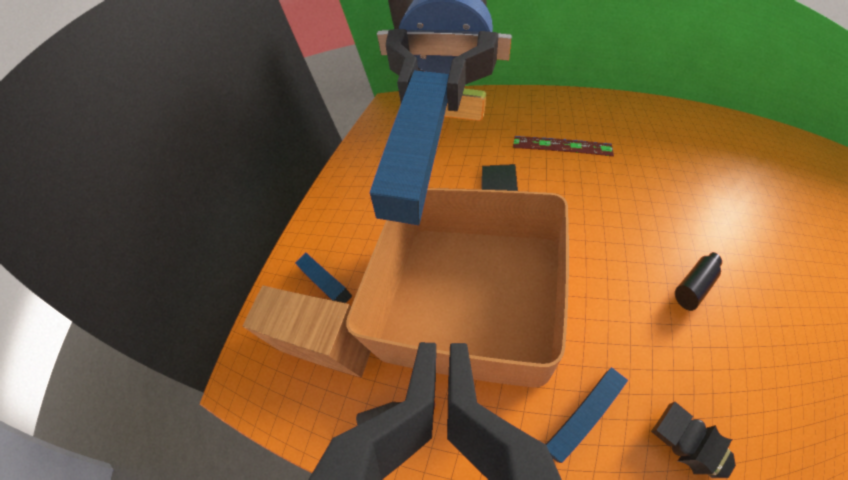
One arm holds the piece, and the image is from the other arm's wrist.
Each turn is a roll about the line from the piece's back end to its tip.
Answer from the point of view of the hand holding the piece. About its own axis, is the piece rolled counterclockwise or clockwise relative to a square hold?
counterclockwise
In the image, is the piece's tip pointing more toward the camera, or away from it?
toward
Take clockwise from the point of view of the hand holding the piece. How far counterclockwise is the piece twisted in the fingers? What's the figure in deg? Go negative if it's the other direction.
5
